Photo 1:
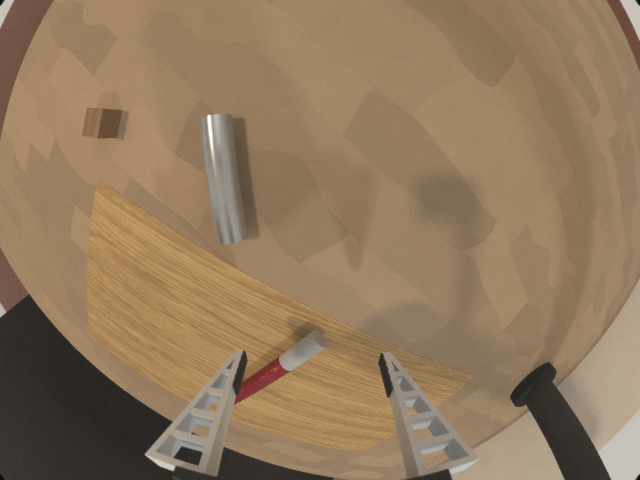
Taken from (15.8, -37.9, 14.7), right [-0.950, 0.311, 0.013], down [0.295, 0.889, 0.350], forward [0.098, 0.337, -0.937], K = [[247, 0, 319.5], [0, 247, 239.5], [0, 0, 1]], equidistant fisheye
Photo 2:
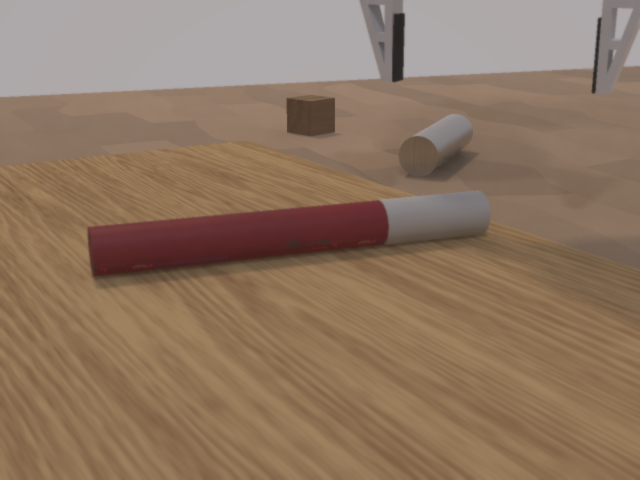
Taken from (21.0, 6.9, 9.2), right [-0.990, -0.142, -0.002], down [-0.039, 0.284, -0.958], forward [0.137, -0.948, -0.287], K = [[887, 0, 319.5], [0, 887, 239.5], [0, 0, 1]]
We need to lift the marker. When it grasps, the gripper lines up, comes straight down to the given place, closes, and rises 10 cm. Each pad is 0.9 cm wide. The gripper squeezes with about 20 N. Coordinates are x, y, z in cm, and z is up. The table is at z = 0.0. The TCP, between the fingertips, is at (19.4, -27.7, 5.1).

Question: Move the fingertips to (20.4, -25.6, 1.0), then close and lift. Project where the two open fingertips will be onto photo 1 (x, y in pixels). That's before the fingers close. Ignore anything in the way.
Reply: (261, 337) and (361, 339)

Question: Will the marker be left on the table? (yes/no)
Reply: yes

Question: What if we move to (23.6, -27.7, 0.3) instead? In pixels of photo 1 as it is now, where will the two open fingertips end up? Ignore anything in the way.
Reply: (215, 318) and (311, 324)

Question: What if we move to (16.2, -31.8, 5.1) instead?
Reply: (267, 284) and (426, 285)

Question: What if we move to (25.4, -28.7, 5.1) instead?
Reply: (167, 354) and (277, 369)

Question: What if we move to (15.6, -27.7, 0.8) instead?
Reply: (310, 298) and (416, 296)

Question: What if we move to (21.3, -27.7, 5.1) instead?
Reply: (221, 359) and (348, 365)

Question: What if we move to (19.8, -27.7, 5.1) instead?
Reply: (241, 356) and (372, 359)

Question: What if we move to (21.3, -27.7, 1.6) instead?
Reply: (235, 323) and (343, 327)
